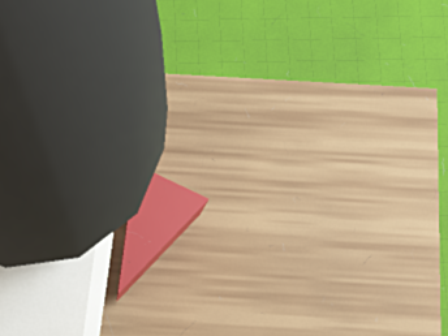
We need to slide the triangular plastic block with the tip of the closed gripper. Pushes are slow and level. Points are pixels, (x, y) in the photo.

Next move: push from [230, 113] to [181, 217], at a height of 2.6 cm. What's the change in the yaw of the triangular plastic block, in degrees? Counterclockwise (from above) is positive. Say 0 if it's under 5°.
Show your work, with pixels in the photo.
In the photo, it goes mostly down.
The center of mass is at [152, 225].
The push's line passes right of the center of mass.
Pushing down, right of the center of mass, turns it clockwise.
Answer: -17
